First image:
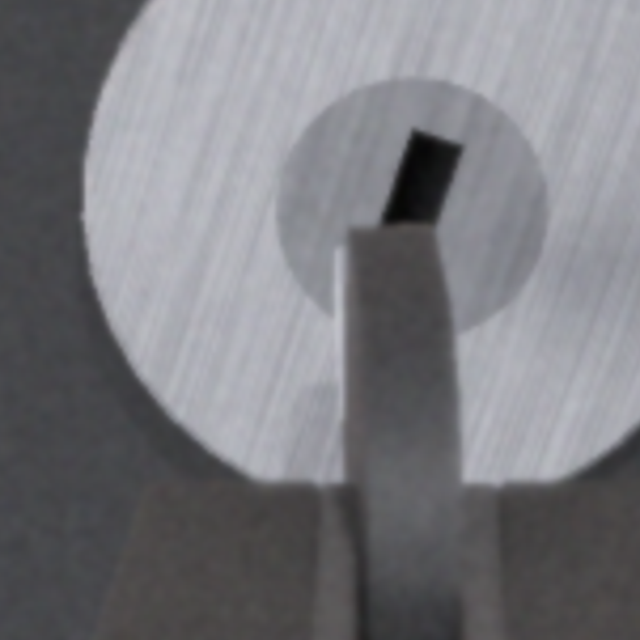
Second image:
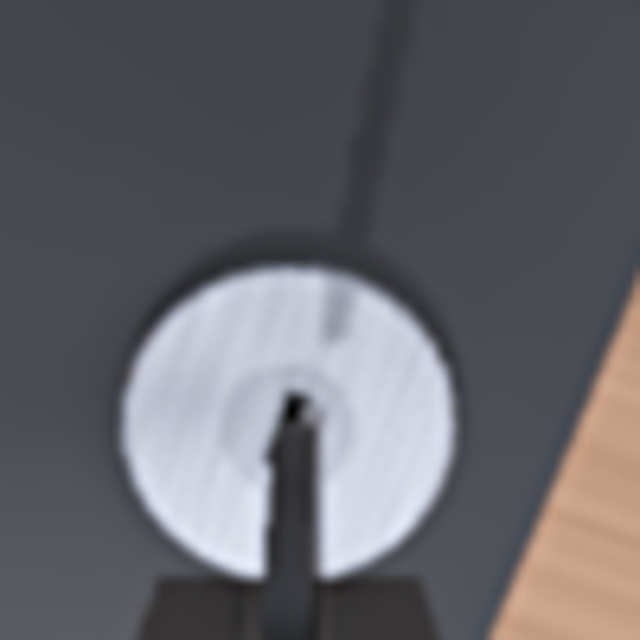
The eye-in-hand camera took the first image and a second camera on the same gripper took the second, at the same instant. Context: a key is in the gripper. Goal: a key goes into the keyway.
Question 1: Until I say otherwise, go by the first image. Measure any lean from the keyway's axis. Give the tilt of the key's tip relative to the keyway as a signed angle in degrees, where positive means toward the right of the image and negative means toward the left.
-2°
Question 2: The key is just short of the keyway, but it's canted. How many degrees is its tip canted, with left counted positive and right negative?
+2°
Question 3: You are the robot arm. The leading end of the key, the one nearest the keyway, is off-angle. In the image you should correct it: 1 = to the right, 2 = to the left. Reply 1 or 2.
1
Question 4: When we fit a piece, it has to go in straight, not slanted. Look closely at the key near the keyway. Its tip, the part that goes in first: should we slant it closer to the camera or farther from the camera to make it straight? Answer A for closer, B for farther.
A
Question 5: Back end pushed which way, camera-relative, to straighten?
Away from the camera.
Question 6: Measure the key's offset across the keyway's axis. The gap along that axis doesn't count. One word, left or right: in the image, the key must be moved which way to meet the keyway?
right
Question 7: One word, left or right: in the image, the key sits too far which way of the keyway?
left
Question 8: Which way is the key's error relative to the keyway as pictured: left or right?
Left
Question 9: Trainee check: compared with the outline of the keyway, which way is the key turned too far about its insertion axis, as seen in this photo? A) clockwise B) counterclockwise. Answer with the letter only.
B
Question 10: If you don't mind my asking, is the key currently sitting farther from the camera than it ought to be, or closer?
farther
